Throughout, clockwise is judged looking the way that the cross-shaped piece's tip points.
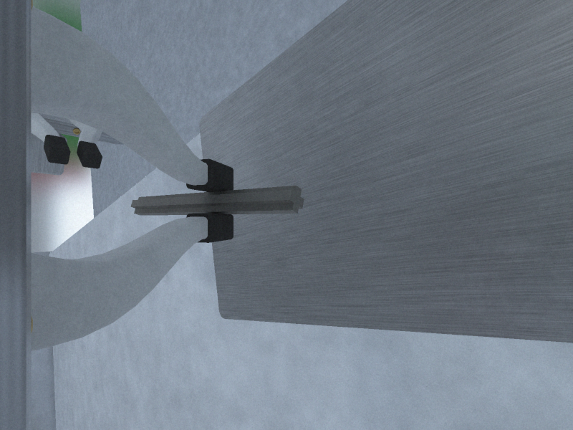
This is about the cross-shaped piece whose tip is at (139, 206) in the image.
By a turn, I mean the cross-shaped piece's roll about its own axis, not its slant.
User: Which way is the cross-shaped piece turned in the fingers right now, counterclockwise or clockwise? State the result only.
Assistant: Clockwise
